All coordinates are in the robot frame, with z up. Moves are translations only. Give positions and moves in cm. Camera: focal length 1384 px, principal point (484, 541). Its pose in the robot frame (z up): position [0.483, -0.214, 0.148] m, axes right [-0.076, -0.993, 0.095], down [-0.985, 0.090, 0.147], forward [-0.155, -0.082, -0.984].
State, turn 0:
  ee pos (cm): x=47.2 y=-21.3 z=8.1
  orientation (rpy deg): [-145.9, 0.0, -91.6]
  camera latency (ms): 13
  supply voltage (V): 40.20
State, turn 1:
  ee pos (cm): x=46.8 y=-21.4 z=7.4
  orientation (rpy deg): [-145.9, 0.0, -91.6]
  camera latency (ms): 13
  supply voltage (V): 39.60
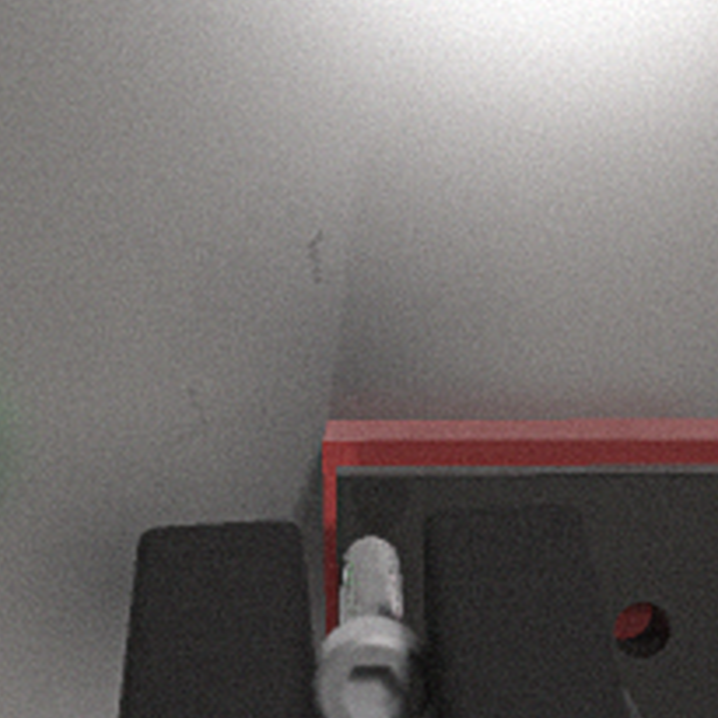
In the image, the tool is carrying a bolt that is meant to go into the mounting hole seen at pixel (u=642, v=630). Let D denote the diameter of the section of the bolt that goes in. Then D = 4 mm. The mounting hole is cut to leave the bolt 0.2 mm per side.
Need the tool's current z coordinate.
7.4

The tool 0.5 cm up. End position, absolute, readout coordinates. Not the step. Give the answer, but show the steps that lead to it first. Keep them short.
Now at x=46.8 y=-21.4 z=7.4
Move by x=0.0 y=0.0 z=0.5
x: 46.8 + 0.0 = 46.8
y: -21.4 + 0.0 = -21.4
z: 7.4 + 0.5 = 7.9
Final answer: x=46.8 y=-21.4 z=7.9
